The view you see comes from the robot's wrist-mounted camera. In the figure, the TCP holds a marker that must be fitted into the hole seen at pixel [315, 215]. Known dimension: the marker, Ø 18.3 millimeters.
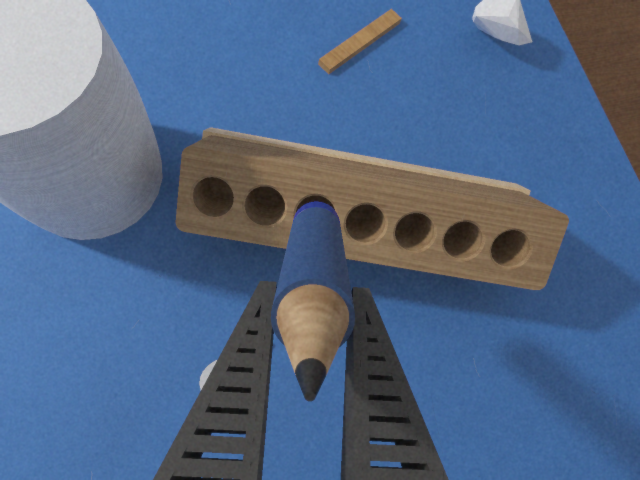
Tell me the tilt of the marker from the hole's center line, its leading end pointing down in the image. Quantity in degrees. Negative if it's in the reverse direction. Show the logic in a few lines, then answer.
Leading end at (316, 224)
50 mm back along its center line: (314, 267)
If it were straight, that would be at (318, 273)
The difference has a component of 6.8 px up in the image
At about 3.23 px/mm, that's 6.8 / 3.23 = 2.1 mm
Its tail end leans asin(2.1 / 50) = 2° that way, so its leading end points down in the image
=> 2
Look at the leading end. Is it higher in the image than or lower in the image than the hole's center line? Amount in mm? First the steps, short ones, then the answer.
Leading end at (316, 224), hole at (315, 215)
Gap along the axis ≈ 46.8 mm
Pushed straight in, it lands at (315, 196)
Its miss has a component of 18.9 px up in the image
Scale that way ≈ 1.99 px/mm
Offset = 18.9 / 1.99 = 9.5 mm
=> 9.5 mm higher
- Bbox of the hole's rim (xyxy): [295, 195, 335, 234]
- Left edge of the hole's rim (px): (295, 215)
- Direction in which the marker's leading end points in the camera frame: [0.00, -0.28, 0.96]
